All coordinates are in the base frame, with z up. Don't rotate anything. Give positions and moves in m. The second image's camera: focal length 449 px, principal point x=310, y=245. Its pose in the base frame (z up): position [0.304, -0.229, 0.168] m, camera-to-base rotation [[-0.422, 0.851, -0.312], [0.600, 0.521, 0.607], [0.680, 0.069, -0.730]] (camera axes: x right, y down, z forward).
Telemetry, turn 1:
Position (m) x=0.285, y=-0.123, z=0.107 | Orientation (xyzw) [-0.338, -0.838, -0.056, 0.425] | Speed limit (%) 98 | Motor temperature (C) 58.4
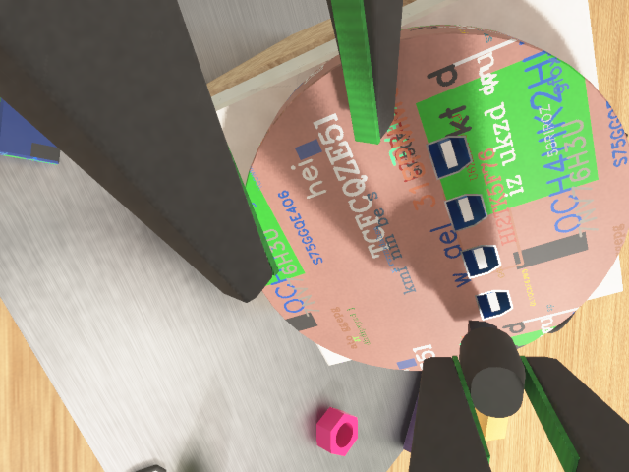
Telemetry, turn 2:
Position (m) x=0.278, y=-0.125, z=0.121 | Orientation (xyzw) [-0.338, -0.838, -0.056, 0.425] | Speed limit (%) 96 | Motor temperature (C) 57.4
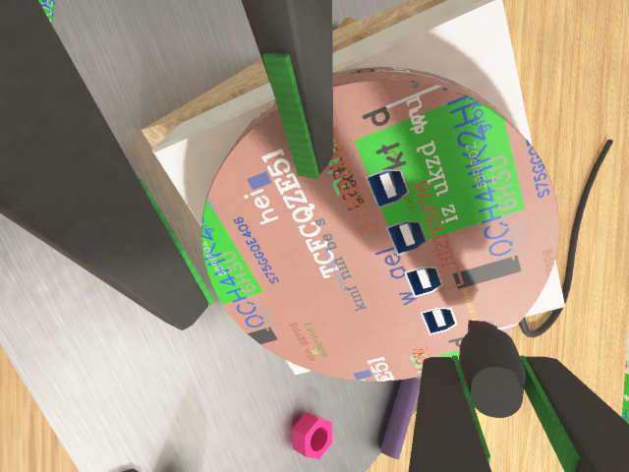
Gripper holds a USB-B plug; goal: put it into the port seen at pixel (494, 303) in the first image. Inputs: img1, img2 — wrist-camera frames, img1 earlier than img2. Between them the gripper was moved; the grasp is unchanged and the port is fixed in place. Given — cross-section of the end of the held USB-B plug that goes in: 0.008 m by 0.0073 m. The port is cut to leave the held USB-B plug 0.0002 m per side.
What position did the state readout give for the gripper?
x=0.278, y=-0.125, z=0.121
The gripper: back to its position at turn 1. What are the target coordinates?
x=0.285, y=-0.123, z=0.107
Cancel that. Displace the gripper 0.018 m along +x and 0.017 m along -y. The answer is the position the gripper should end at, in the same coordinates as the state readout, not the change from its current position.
x=0.296, y=-0.142, z=0.121
